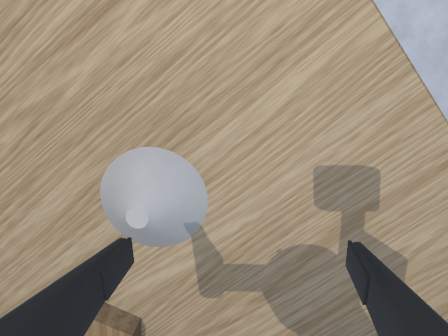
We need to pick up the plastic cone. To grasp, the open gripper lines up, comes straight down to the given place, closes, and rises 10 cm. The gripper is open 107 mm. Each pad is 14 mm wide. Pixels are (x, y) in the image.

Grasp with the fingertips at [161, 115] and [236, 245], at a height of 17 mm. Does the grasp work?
No
